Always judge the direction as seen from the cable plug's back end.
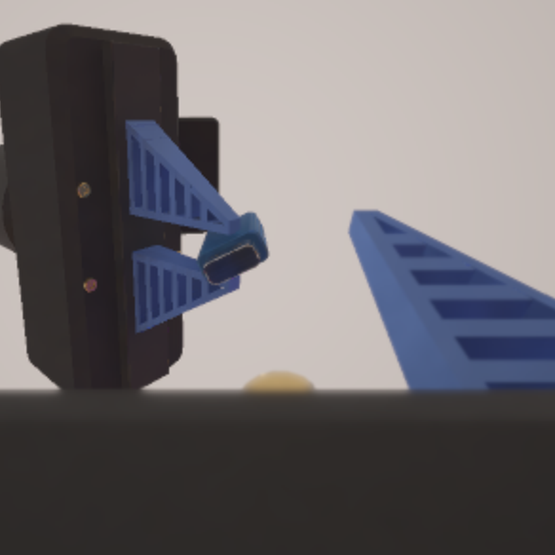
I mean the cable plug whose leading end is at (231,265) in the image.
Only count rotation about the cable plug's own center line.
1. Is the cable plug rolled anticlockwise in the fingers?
No
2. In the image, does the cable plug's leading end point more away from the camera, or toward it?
Toward
